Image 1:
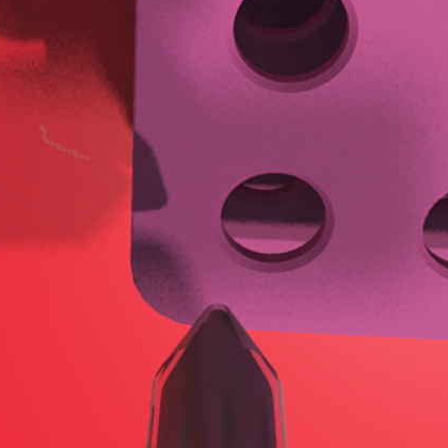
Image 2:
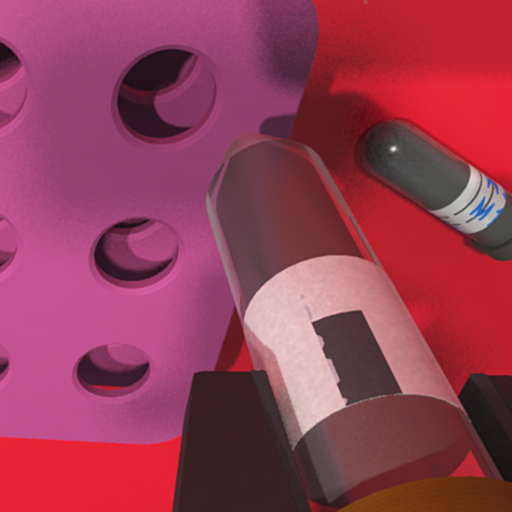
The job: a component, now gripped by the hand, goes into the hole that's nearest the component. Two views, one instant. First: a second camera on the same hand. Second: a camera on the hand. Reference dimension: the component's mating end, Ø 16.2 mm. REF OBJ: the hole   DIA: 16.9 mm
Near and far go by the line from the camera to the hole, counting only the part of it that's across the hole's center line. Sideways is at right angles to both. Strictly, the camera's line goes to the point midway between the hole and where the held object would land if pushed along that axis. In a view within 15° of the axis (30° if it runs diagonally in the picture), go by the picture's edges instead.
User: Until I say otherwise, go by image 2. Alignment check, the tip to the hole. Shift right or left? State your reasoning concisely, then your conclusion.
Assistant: Tip at (244, 144), hole at (167, 101)
Gap along the axis ≈ 19.3 mm
Pushed straight in, it lands at (222, 89)
Its miss has a component of 56.0 px right
Scale that way ≈ 6.24 px/mm
Offset = 56.0 / 6.24 = 9.0 mm
Final answer: left
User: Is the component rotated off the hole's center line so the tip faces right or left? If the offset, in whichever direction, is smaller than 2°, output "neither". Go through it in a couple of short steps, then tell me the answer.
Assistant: Tip at (244, 144)
50 mm back along its center line: (344, 377)
If it were straight, that would be at (339, 377)
The difference has a component of 4.2 px right
At about 10.54 px/mm, that's 4.2 / 10.54 = 0.4 mm
Its tail end leans asin(0.4 / 50) = 0° that way
Final answer: neither
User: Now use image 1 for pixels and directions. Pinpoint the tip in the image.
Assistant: (217, 315)
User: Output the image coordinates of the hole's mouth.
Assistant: (273, 222)
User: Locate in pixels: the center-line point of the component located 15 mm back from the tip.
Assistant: (217, 397)
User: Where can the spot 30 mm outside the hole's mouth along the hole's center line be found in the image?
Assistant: (288, 358)
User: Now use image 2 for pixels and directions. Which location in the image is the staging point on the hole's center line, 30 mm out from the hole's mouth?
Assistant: (192, 193)
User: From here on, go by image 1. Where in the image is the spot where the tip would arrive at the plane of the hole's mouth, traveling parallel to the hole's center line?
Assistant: (217, 234)
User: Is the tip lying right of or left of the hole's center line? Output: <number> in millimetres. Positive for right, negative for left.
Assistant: -9.0
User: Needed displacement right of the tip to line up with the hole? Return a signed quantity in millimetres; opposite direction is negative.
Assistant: 9.0
